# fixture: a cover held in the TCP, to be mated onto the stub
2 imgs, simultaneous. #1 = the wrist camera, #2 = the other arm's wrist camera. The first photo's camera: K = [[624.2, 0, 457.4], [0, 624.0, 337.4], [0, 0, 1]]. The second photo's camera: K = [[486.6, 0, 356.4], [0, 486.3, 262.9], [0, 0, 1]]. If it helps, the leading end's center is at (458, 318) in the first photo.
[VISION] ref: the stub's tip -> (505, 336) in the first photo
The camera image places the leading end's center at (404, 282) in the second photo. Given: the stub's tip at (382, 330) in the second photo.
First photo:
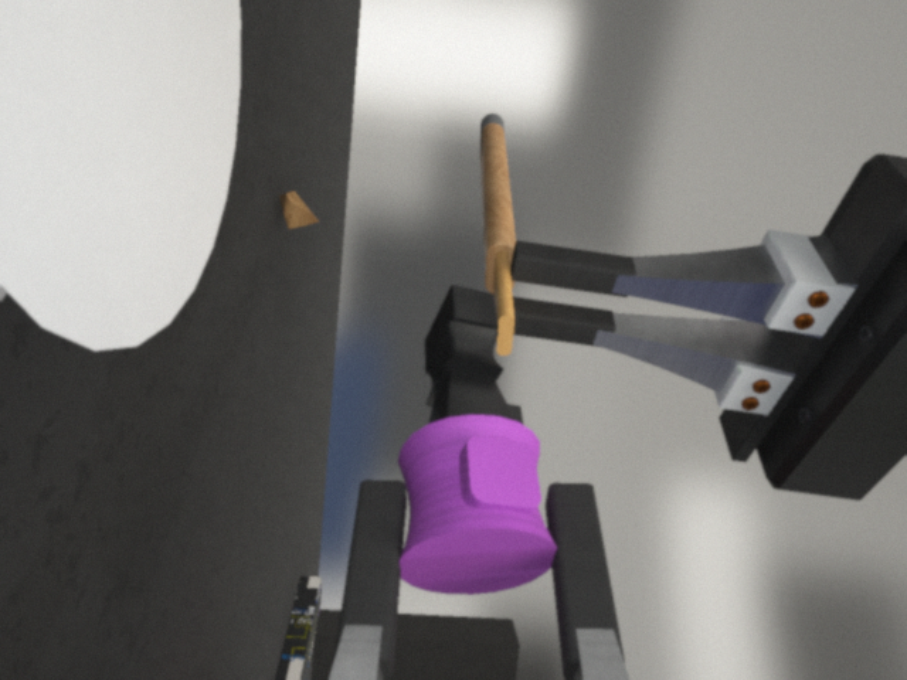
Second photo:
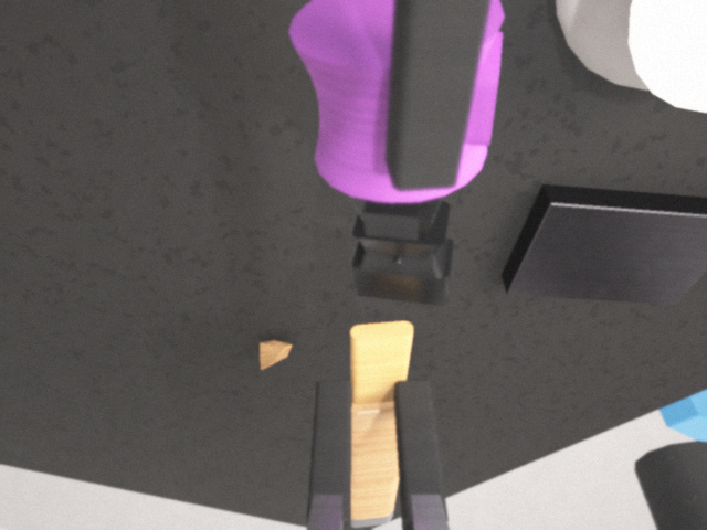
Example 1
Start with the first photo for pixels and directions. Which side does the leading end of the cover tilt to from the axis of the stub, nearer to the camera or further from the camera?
Nearer
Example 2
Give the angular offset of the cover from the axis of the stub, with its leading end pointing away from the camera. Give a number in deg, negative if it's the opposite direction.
-6.7
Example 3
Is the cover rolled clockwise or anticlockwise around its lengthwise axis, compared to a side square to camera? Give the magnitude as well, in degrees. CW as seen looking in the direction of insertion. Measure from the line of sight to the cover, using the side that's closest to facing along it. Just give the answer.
Clockwise, 23.1°
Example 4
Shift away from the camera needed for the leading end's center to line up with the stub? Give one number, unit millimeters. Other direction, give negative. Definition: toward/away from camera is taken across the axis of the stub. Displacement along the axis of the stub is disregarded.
8.4
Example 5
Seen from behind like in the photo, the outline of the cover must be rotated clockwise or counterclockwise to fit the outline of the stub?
counterclockwise
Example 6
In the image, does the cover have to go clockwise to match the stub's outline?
No.
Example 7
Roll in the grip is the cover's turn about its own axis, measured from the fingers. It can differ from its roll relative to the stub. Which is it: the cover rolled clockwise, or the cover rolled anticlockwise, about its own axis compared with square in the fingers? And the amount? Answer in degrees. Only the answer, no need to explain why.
Clockwise, 19.4°
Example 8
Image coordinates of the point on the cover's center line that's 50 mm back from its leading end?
(471, 486)
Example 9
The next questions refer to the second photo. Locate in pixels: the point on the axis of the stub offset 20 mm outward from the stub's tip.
(386, 273)
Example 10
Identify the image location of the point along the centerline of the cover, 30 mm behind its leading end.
(400, 196)
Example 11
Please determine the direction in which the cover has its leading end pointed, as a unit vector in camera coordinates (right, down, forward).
[0.10, 0.64, 0.76]
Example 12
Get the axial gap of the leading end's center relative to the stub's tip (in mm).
1.7 mm
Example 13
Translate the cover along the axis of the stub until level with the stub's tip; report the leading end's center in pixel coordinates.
(403, 287)
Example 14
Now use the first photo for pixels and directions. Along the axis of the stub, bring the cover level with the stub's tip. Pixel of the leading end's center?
(458, 314)
